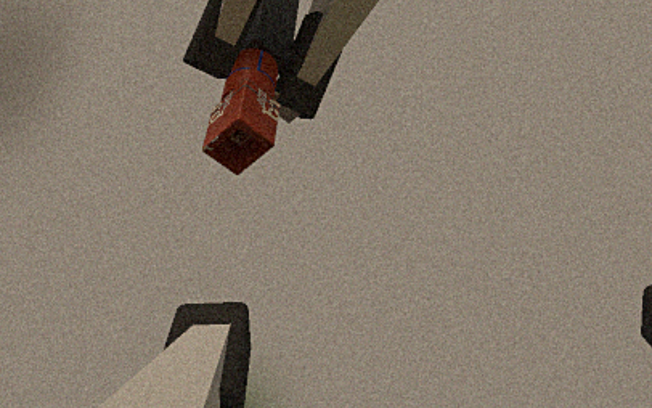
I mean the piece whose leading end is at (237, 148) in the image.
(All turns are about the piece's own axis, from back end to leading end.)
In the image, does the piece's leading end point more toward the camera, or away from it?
Toward
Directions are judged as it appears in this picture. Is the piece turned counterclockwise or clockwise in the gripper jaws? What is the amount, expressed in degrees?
Clockwise, 11 deg
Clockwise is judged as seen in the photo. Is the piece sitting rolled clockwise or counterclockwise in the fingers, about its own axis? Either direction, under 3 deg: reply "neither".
Clockwise
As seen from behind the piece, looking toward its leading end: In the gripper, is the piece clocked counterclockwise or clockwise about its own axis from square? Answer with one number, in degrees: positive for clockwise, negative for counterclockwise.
-11
